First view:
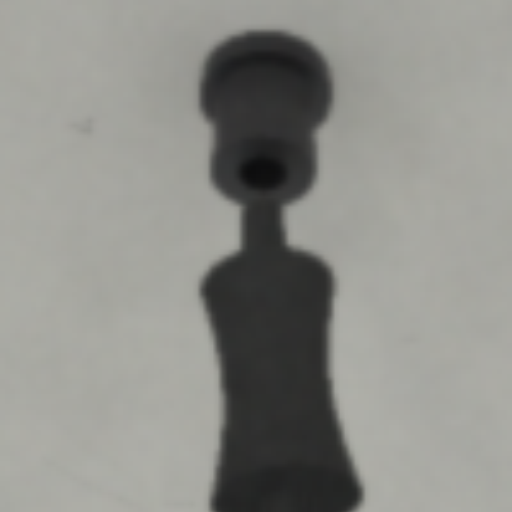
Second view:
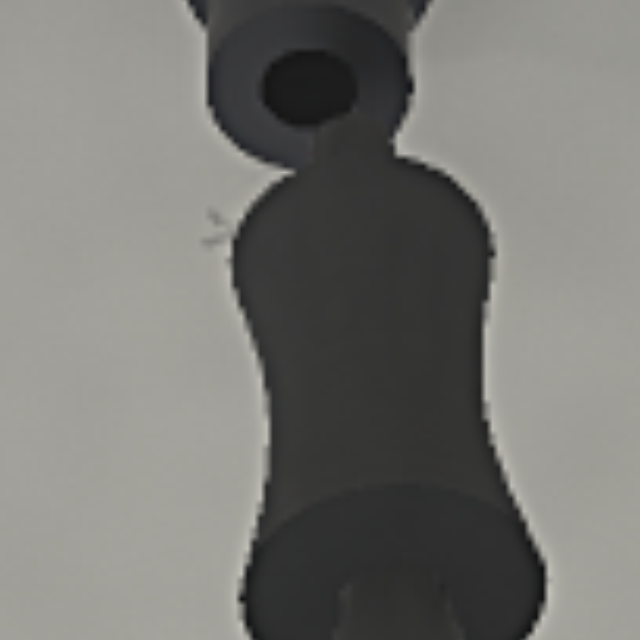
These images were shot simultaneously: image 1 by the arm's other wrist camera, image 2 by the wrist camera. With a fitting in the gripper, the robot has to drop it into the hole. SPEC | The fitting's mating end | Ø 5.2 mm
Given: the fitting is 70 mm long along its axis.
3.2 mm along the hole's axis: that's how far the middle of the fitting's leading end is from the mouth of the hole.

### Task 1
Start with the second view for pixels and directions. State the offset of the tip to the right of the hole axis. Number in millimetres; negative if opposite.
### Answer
3
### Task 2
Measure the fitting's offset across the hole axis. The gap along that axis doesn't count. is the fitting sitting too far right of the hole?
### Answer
yes
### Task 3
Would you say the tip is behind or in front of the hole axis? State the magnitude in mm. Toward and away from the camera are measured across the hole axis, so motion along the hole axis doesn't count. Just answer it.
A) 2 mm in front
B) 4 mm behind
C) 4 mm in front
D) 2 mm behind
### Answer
D
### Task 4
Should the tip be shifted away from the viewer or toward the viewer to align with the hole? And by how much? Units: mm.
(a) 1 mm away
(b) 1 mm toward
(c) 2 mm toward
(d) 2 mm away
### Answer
c
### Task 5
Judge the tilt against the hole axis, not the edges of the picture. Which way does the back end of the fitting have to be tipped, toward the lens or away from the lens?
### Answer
Away from the lens
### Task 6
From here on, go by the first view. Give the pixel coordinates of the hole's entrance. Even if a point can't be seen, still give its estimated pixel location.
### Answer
[262, 174]
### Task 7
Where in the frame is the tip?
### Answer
[261, 212]
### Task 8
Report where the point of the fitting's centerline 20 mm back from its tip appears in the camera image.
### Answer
[273, 353]
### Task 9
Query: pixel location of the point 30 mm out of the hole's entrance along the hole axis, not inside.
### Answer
[255, 393]
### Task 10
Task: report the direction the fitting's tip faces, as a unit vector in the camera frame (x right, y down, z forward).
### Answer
[-0.09, -0.68, 0.73]
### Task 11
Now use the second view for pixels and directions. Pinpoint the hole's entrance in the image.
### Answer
[309, 89]
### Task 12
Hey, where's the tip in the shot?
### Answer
[351, 149]
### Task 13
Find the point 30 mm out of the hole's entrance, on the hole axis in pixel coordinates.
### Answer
[310, 453]
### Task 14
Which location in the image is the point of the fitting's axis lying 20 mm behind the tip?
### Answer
[371, 363]
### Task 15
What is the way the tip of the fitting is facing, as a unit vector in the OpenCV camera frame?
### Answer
[-0.06, -0.73, 0.68]
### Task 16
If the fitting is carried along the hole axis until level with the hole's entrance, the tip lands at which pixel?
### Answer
[351, 115]
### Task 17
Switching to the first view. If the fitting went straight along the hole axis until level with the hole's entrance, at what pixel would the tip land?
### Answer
[262, 192]
